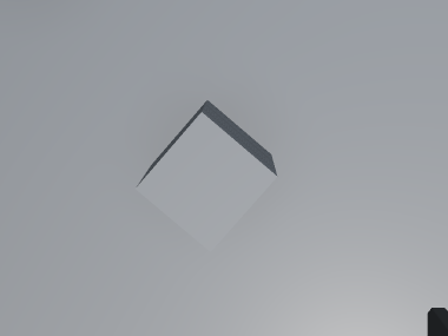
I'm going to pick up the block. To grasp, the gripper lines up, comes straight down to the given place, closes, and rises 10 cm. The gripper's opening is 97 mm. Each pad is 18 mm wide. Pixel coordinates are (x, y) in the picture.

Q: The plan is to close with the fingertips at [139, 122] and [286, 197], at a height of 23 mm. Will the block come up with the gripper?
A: Yes
